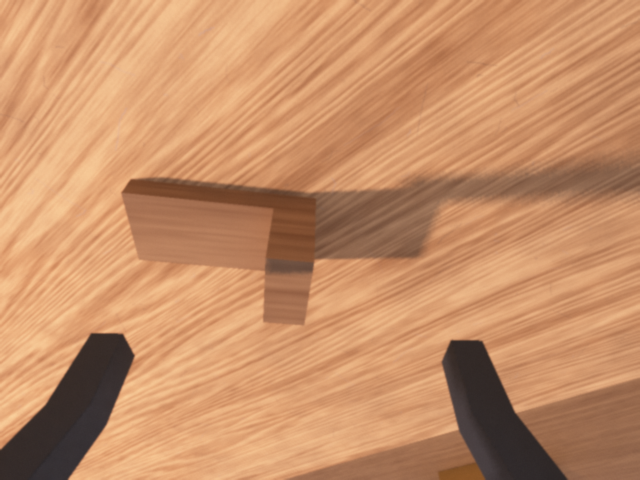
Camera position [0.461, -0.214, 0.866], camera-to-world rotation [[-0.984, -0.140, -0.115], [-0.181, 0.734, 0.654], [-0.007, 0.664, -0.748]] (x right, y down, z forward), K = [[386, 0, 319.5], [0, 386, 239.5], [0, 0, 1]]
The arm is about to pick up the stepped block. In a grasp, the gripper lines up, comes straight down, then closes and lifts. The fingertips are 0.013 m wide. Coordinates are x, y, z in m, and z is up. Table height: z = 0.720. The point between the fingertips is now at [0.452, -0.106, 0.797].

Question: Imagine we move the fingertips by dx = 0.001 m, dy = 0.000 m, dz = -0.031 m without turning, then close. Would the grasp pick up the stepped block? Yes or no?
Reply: No
